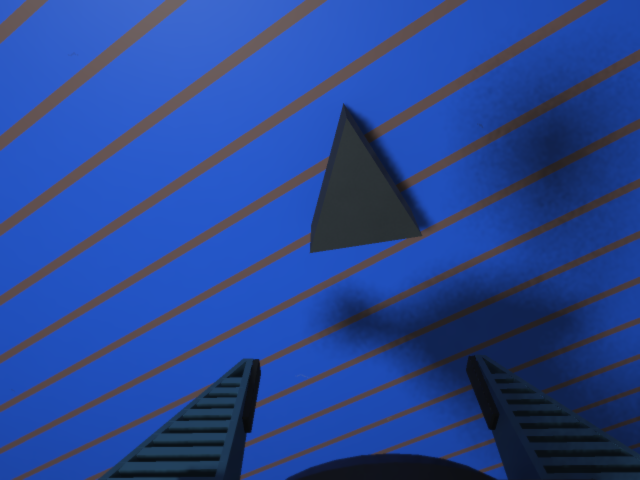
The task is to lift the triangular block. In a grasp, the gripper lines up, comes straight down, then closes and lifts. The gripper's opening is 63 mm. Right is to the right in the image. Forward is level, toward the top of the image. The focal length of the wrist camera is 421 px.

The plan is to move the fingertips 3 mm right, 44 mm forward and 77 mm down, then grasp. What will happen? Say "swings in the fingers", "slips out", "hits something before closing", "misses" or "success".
success

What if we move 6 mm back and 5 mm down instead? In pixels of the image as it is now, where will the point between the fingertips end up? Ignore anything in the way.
(360, 364)

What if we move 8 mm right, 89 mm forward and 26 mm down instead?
(404, 36)
